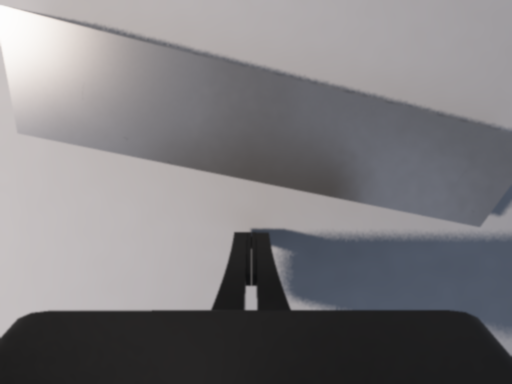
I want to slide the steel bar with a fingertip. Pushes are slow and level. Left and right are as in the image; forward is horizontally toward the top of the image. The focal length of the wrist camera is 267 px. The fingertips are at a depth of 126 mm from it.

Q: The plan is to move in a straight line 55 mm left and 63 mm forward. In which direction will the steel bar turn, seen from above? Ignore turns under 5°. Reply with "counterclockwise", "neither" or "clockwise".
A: clockwise

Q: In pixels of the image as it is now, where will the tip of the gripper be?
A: (99, 98)
